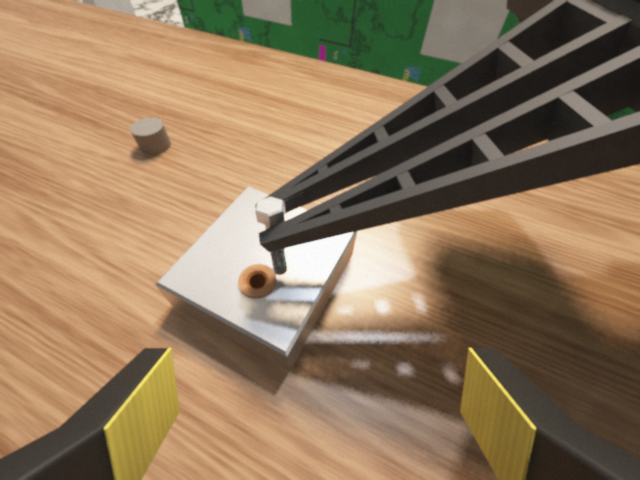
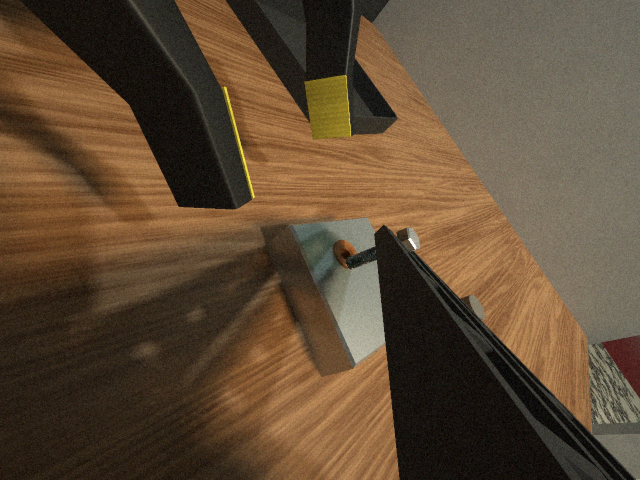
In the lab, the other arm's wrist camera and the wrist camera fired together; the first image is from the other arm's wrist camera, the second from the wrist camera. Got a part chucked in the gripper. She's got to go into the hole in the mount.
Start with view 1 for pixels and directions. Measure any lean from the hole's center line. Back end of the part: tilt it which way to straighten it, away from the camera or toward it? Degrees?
Toward the camera, 10°
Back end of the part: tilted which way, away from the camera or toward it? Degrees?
Away from the camera, 10°
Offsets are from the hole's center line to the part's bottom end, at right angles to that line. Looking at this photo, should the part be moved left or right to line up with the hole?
It should be moved left.
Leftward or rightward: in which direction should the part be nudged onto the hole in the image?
Leftward
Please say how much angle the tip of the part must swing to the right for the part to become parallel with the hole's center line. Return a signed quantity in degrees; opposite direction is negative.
0
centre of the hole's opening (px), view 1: [257, 279]
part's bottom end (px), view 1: [280, 270]
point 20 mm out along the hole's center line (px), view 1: [250, 252]
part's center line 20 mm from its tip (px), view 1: [274, 233]
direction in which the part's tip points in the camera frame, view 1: [0.02, 0.73, 0.68]
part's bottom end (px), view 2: [349, 263]
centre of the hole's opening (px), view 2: [346, 253]
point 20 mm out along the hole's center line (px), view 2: [376, 234]
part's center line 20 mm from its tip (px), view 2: [386, 248]
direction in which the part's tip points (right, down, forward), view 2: [-0.74, 0.36, 0.57]
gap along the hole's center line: 4.5 mm
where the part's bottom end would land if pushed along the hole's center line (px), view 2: [342, 267]
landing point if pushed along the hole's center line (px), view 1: [281, 275]
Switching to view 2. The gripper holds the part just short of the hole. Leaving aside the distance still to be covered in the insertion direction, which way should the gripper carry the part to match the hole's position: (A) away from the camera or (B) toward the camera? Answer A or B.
A
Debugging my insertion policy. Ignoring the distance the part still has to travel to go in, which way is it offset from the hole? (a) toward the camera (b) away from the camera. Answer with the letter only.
a
